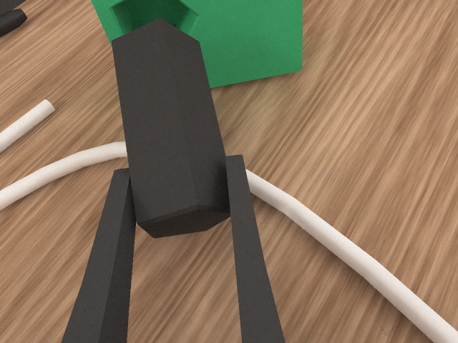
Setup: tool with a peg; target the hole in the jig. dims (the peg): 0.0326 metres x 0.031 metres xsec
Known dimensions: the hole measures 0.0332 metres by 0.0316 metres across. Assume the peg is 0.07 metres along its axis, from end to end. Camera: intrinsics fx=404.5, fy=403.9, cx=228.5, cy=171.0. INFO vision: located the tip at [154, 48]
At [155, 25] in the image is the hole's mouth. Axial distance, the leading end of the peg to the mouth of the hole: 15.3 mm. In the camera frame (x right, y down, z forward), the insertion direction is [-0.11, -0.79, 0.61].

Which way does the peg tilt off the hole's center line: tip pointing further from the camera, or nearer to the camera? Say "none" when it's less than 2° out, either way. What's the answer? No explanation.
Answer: Nearer
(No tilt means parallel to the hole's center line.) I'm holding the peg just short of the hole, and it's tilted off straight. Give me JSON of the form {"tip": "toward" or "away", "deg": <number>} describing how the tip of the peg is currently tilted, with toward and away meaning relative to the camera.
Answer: {"tip": "toward", "deg": 16}
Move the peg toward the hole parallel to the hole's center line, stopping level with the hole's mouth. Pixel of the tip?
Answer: [154, 25]
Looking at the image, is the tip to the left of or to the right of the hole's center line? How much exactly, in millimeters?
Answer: Left, 0.2 mm
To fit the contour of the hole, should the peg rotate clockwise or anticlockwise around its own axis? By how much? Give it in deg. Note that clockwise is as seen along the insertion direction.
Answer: Anticlockwise, 3°
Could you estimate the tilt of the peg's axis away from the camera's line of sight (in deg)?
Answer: 51°
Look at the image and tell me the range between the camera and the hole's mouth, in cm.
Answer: 17.7 cm
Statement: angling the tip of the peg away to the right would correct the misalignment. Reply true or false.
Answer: true
